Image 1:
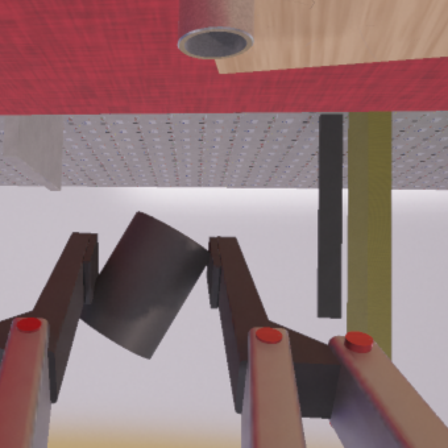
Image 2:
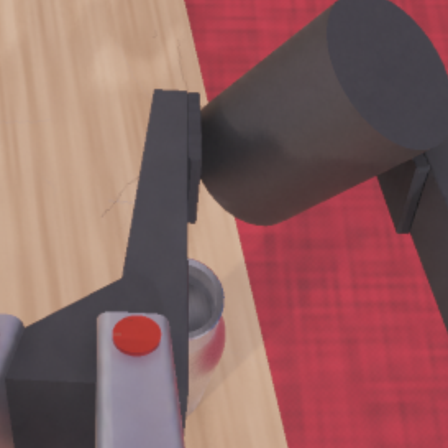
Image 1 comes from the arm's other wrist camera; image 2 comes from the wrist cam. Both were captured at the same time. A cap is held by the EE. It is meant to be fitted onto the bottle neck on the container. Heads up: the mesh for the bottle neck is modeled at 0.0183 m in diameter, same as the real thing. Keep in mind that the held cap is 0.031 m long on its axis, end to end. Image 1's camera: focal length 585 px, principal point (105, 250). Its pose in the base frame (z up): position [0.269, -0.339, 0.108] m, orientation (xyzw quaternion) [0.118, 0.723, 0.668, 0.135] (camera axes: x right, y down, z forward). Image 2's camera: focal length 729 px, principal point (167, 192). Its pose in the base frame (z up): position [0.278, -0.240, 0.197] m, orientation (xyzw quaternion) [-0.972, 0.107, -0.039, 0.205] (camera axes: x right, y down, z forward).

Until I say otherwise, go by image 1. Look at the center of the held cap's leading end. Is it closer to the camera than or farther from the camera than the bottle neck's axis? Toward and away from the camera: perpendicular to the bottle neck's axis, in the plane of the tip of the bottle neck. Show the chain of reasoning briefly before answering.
Image 1: leading end at (174, 233), bottle neck at (215, 45)
Image 2: leading end at (248, 159), bottle neck at (181, 297)
Let g be the gap along the axis, d the offset away from image 1's camera, and s the offset to the right in image 1
s ≈ -8.8 mm
In image 1 it looks 45.2 mm out along the axis: 0.92 g + 0.4 d + 0.01 s = 45.2
In image 2 it looks 23.4 mm out along the axis: 0.28 g + 0.94 d - 0.18 s = 23.4
Solving: g = 45.0 mm, d = 9.8 mm
=> farther
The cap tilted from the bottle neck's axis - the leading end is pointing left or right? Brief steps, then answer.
Leading end at (174, 233)
30 mm back along its center line: (114, 333)
If it were straight, that would be at (171, 351)
The difference has a component of 57.3 px left
At about 3.93 px/mm, that's 57.3 / 3.93 = 14.6 mm
Its tail end leans asin(14.6 / 30) = 29° that way, so its leading end points right
=> right
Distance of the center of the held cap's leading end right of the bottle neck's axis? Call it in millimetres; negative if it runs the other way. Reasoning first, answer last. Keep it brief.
Leading end at (174, 233), bottle neck at (215, 45)
Gap along the axis ≈ 45.2 mm
Pushed straight on, it lands at (179, 61)
Its miss has a component of 35.3 px left
Scale that way ≈ 4.0 px/mm
Offset = 35.3 / 4.0 = 8.8 mm
=> -8.8
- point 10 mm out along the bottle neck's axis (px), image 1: (214, 85)
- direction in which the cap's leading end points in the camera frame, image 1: [0.52, -0.86, 0.00]
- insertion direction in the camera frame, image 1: [0.04, -1.00, 0.07]
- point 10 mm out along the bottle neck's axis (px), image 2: (183, 283)
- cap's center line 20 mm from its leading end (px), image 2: (335, 105)
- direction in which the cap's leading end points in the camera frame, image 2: [-0.51, 0.34, 0.79]
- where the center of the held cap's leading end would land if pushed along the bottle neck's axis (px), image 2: (221, 253)
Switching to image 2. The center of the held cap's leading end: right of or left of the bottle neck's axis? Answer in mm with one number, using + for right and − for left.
6.0
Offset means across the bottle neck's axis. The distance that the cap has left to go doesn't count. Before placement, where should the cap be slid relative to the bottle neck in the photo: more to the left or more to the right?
It should be slid more to the left.
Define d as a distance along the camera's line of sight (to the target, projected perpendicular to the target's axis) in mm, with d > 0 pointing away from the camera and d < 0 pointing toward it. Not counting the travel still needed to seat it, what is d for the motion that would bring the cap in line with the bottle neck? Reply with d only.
-11.8
